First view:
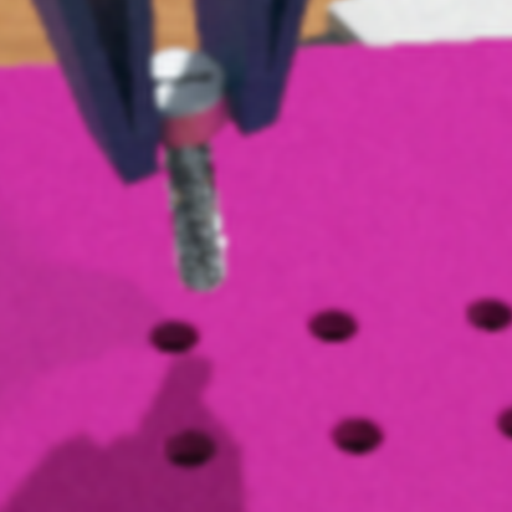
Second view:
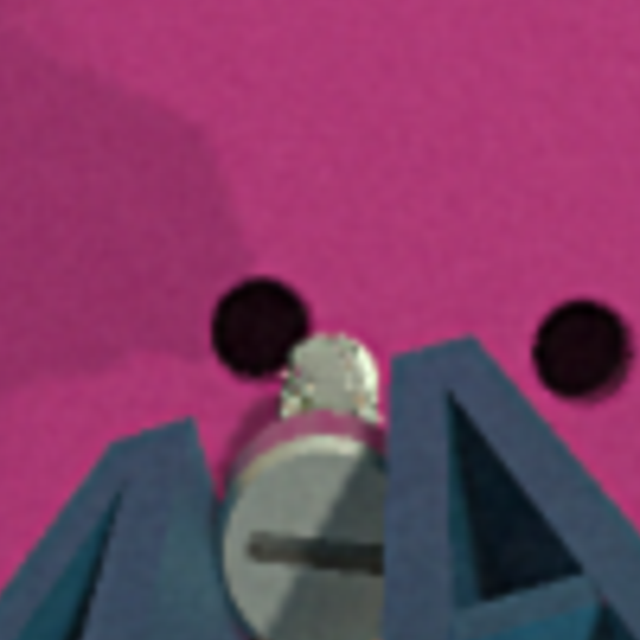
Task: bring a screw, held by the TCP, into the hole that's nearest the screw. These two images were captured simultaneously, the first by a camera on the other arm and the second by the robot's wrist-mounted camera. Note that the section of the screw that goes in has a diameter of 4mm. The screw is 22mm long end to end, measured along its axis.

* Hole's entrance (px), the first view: (174, 336)
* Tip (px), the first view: (202, 276)
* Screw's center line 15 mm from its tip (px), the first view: (186, 146)
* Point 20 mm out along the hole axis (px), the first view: (170, 150)
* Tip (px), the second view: (329, 382)
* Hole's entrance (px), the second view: (260, 333)
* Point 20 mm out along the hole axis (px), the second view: (294, 415)
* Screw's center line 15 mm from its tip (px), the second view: (325, 492)
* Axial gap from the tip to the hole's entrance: 0.0071 m
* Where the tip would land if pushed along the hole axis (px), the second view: (316, 355)
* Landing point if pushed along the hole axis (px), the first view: (202, 339)

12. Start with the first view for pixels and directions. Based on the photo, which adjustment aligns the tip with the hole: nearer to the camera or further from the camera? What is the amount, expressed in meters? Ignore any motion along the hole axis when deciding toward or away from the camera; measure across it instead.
0.0005 m further

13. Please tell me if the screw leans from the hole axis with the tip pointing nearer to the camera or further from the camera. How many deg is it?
6 degrees further

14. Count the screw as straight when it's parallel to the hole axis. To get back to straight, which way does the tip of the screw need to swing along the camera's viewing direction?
Toward the camera

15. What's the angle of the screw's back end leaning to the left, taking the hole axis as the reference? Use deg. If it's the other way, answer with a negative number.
4

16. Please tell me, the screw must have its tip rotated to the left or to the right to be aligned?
To the left.
